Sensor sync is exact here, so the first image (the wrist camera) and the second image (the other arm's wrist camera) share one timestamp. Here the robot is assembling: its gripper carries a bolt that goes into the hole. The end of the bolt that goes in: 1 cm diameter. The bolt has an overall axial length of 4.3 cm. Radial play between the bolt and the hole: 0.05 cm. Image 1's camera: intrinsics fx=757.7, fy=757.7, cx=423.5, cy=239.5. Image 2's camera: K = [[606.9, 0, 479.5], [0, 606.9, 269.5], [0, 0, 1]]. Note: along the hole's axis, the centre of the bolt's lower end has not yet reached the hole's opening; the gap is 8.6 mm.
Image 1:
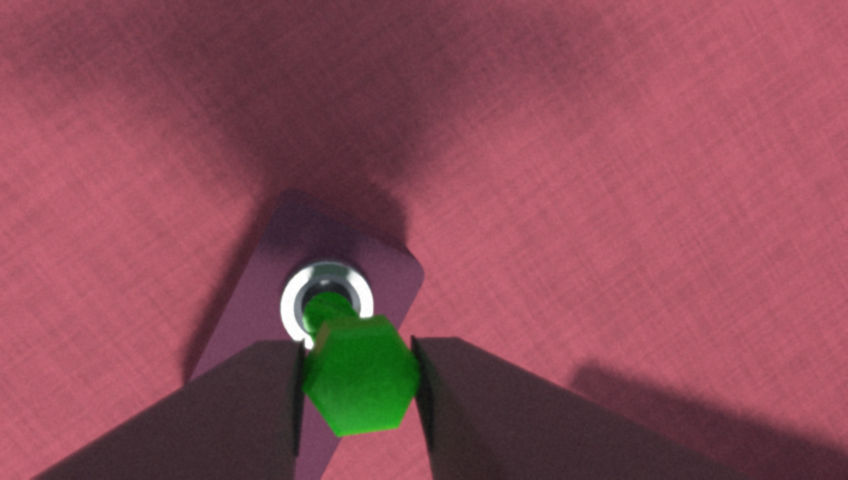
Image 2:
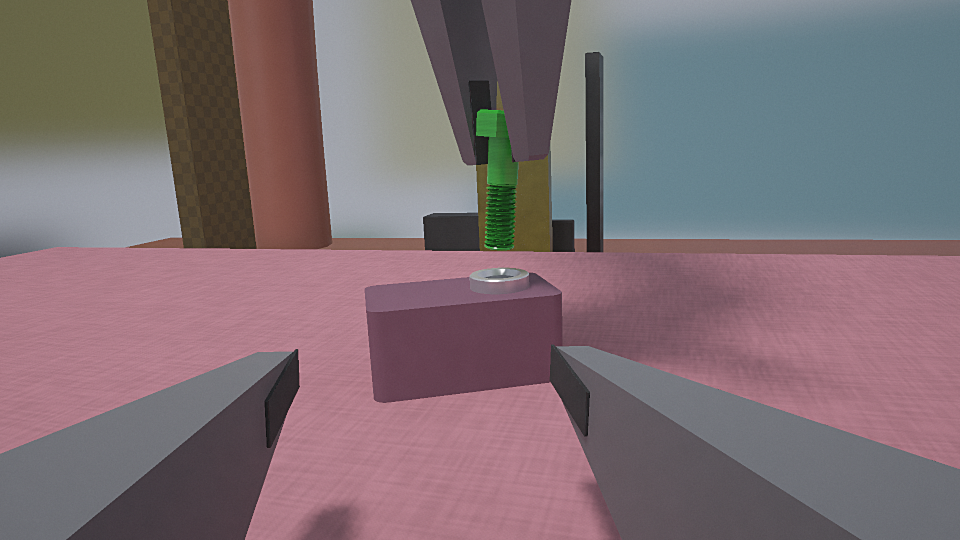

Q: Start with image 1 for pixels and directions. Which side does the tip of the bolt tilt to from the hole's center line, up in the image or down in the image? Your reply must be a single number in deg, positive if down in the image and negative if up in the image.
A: 2
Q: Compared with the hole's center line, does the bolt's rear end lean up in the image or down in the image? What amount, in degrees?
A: 2° up
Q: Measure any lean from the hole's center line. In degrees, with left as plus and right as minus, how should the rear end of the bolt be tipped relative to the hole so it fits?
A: +5°
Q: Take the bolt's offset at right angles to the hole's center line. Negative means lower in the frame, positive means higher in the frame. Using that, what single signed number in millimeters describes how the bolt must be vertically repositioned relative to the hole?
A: -0.7 mm
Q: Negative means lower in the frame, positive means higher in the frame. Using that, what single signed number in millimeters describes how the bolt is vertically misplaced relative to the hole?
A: +0.7 mm
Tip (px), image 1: (327,315)
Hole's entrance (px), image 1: (327,307)
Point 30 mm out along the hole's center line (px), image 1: (334,352)
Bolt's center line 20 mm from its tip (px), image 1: (342,341)
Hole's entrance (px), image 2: (499,273)
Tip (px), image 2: (499,247)
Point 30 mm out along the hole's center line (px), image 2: (495,181)
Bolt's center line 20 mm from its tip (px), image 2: (502,185)
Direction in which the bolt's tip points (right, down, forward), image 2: [-0.04, 0.97, 0.25]
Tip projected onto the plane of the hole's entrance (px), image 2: (500,273)
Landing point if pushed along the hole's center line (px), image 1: (326,304)
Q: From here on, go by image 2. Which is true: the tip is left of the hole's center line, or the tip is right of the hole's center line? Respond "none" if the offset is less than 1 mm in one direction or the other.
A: none
